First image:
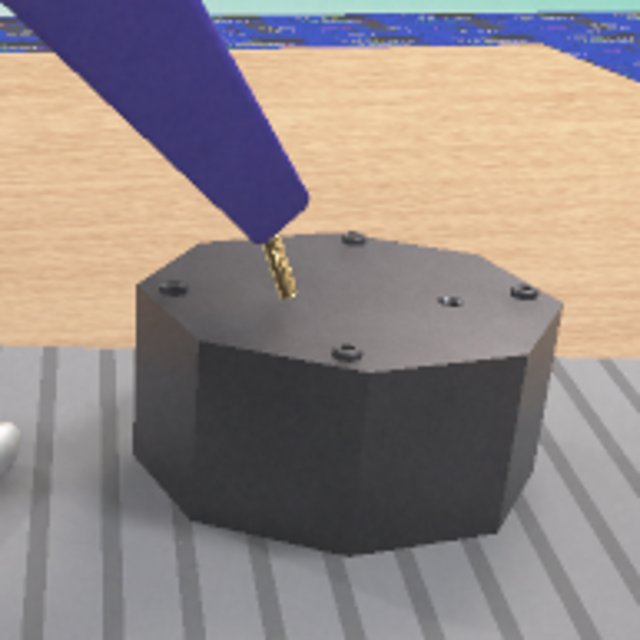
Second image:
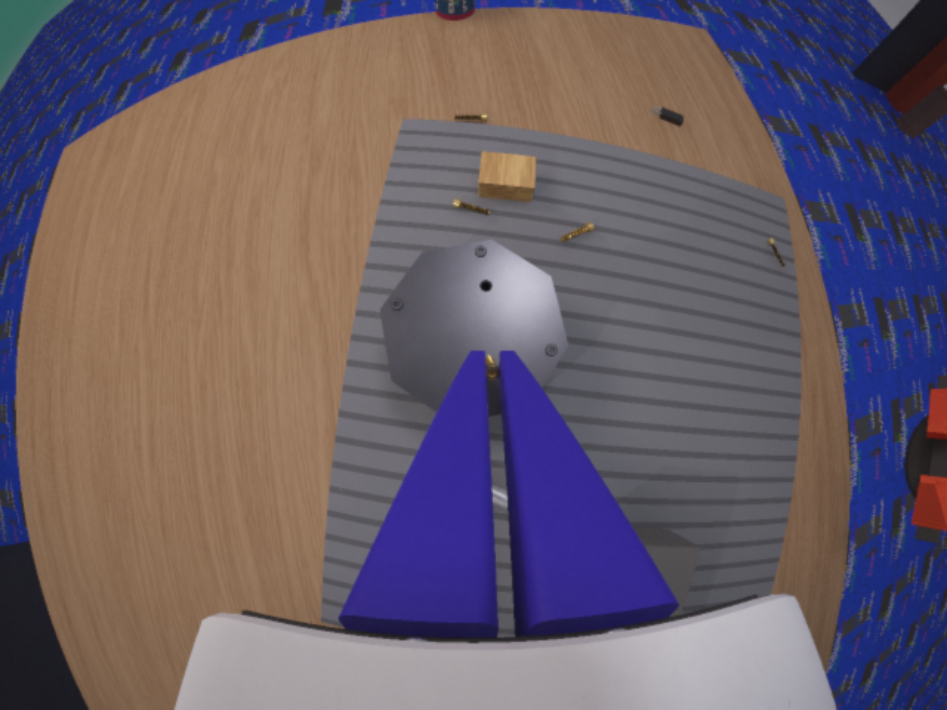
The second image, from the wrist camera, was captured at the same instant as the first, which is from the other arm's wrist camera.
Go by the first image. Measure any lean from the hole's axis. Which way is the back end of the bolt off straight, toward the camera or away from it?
Toward the camera, by 8°.

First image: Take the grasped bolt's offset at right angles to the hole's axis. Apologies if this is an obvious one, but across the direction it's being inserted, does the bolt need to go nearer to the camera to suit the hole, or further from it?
further

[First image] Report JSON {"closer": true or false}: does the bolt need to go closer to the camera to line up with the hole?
{"closer": false}

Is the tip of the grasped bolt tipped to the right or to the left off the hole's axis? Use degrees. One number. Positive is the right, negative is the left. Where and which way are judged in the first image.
20

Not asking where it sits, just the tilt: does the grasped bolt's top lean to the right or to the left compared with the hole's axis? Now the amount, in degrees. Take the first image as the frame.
20 degrees left

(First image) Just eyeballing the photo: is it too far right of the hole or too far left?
It's too far left.
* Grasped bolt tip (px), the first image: (288, 295)
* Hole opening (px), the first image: (450, 301)
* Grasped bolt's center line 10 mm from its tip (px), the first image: (274, 251)
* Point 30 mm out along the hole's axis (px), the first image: (470, 157)
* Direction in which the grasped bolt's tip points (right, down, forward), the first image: [0.32, 0.75, 0.59]
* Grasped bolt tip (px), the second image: (489, 359)
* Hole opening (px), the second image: (486, 285)
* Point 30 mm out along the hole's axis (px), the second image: (488, 262)
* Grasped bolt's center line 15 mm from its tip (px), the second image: (491, 367)
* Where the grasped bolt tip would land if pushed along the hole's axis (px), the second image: (489, 360)
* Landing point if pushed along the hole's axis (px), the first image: (287, 307)

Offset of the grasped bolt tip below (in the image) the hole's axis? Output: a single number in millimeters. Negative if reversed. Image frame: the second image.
36.3

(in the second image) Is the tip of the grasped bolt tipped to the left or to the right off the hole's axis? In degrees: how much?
1 degree left

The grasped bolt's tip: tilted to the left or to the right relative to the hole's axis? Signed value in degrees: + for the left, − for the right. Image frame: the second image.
1
